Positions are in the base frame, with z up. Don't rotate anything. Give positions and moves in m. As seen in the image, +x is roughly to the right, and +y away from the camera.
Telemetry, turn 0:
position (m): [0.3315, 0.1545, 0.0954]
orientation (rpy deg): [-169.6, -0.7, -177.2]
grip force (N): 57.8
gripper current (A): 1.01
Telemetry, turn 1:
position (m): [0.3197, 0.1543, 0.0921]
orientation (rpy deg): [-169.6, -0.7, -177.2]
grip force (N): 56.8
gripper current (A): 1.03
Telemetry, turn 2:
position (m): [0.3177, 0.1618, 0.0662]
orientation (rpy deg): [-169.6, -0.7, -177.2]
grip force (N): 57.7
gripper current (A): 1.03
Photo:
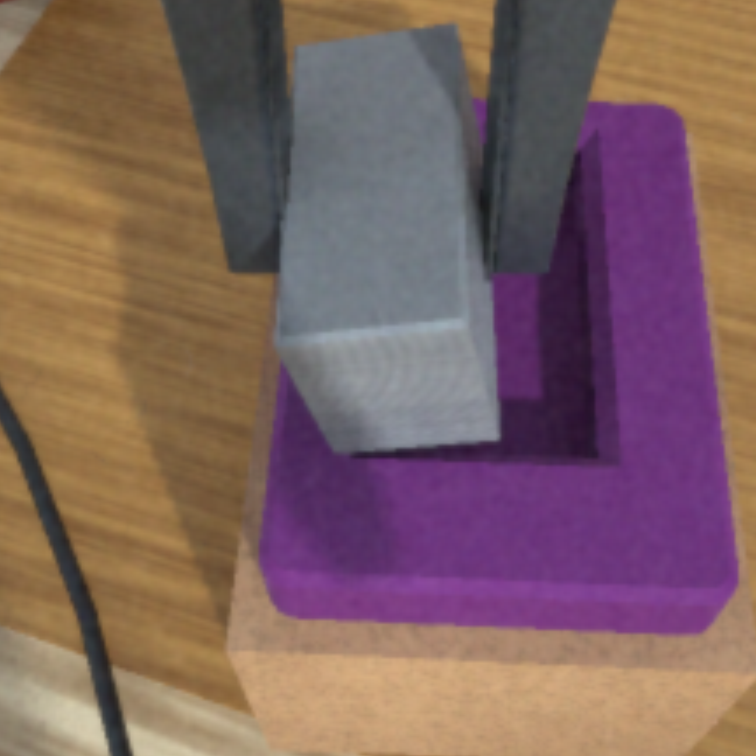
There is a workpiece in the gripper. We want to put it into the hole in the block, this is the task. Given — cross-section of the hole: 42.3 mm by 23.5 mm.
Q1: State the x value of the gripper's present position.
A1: 0.3177
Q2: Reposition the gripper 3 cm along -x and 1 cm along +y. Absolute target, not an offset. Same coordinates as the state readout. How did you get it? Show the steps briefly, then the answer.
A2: Now at [0.3177, 0.1618, 0.0662]
Move by [-0.0300, 0.0100, 0.0000]
x: 0.3177 - 0.0300 = 0.2877
y: 0.1618 + 0.0100 = 0.1718
z: 0.0662 + 0.0000 = 0.0662
So: [0.2877, 0.1718, 0.0662]
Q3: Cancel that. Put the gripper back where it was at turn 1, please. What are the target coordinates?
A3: [0.3197, 0.1543, 0.0921]
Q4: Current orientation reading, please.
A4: [-169.6, -0.7, -177.2]
